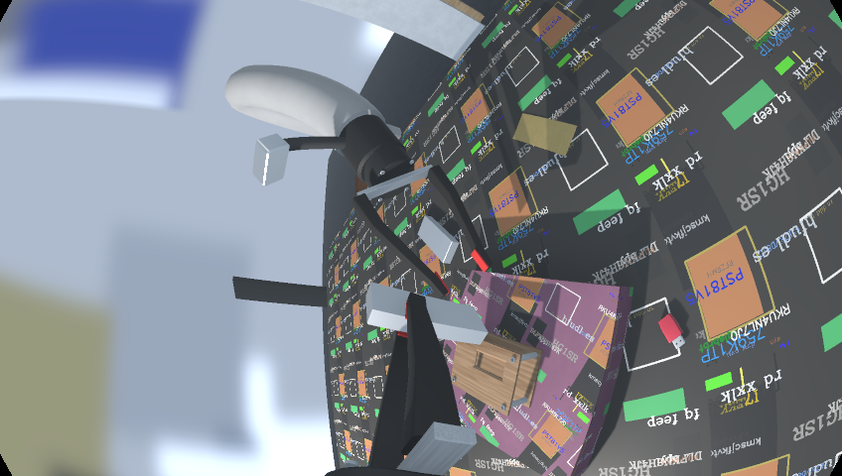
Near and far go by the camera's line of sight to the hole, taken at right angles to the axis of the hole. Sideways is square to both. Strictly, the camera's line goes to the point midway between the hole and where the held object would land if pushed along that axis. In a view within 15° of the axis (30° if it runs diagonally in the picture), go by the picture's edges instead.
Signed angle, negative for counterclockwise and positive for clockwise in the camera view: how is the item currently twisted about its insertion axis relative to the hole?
27°
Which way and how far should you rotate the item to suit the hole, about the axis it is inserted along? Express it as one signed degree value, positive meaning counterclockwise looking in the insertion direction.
+27°
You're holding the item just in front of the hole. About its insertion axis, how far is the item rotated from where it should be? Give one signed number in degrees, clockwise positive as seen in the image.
+27°
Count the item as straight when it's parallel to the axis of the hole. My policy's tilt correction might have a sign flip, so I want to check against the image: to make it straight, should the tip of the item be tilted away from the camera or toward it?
The tip should be tilted away from the camera.
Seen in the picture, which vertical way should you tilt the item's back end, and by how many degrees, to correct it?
Down, 12°
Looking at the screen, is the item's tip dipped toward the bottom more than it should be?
Yes
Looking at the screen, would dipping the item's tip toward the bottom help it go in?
No
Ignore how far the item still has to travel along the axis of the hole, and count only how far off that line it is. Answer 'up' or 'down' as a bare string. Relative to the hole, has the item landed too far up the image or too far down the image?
up
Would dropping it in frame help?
Yes
